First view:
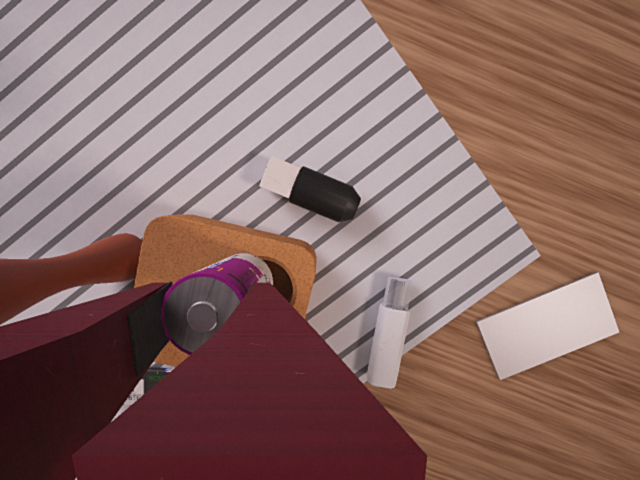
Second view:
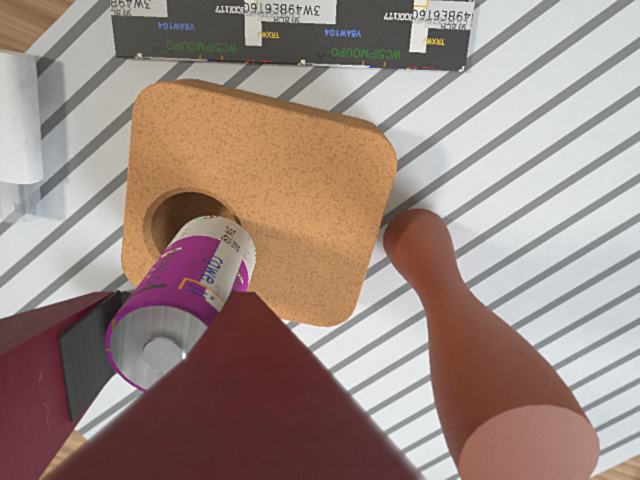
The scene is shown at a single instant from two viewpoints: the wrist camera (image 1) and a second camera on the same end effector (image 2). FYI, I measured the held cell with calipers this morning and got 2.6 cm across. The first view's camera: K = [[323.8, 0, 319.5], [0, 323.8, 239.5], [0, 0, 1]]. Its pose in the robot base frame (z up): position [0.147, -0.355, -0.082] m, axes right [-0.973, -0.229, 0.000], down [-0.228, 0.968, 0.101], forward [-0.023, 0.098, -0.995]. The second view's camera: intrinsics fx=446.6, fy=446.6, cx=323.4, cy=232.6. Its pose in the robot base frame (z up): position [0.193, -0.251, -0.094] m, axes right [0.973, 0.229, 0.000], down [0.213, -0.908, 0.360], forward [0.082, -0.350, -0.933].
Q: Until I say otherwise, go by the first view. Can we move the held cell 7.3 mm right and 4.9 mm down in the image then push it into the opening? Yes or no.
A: Yes. It's already straight, so go ahead.
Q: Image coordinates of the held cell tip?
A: [244, 281]
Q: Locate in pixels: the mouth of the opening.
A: [261, 290]
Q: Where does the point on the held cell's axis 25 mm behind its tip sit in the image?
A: [228, 295]
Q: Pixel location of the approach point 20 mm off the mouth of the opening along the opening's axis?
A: [252, 303]
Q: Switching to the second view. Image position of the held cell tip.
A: [215, 253]
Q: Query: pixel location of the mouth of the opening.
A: [193, 236]
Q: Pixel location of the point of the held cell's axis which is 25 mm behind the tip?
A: [195, 293]
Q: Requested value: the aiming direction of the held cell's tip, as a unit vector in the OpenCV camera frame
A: [-0.01, -0.39, 0.92]
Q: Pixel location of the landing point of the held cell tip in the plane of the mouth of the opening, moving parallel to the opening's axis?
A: [217, 249]
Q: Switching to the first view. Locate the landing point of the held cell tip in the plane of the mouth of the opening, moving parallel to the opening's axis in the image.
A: [245, 280]
